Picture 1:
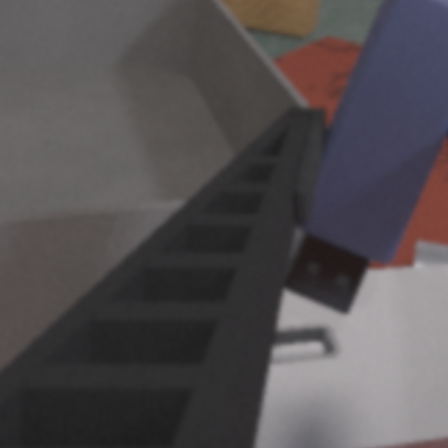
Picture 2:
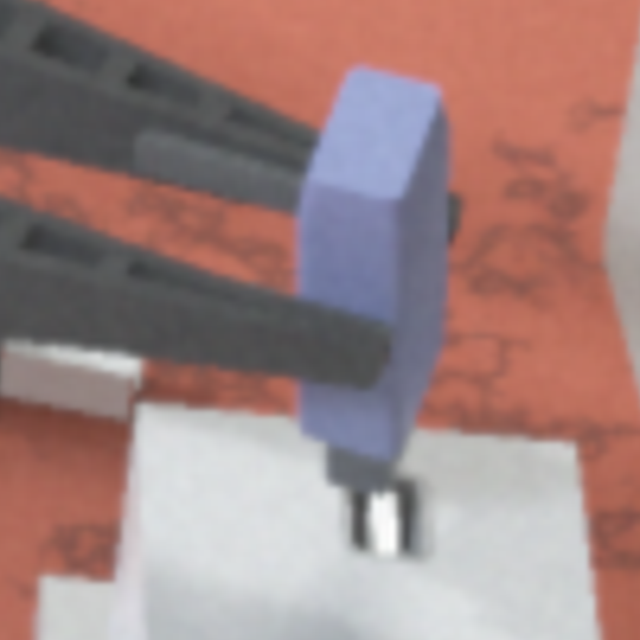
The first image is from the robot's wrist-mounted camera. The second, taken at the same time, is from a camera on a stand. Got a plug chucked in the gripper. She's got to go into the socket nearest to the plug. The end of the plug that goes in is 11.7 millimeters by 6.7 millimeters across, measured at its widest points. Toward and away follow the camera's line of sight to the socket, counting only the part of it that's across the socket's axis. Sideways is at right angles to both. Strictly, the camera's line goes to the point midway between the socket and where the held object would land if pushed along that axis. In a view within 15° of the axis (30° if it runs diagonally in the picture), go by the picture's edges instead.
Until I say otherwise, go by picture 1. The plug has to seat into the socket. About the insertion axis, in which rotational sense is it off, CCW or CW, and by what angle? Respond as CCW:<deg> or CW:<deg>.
CW:18
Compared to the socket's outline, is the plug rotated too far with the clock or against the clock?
with
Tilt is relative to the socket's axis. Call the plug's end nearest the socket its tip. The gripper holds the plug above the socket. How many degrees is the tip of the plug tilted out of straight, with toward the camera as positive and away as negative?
-2°
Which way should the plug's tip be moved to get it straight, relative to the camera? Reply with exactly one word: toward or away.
toward
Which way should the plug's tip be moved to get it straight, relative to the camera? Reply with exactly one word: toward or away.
toward
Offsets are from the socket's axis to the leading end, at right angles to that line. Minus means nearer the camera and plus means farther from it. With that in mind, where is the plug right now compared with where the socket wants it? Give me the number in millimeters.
-2.1 mm
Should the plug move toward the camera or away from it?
away
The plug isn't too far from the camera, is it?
No, it isn't.
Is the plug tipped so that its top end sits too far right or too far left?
right
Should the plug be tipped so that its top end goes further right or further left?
left
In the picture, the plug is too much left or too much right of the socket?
Too much right
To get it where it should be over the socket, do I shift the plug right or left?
left
